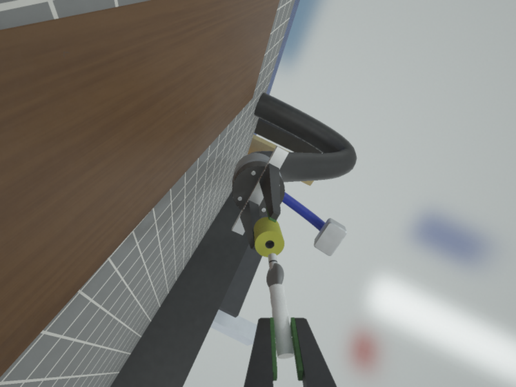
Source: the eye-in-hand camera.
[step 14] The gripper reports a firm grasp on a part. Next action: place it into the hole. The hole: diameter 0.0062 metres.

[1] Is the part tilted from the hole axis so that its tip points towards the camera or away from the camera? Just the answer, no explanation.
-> Towards
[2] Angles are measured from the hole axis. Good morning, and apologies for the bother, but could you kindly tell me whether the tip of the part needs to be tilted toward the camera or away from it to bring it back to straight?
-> Away
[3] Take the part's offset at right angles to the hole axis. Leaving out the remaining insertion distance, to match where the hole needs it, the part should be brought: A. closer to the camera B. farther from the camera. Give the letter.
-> A
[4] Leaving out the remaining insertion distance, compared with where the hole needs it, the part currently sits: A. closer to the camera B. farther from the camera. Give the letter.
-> B
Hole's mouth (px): (269,244)
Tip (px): (272,255)
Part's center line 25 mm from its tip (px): (277,293)
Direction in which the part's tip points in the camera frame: [-0.08, -0.66, 0.75]
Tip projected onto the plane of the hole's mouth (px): (270,246)
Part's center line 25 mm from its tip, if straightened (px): (276,281)
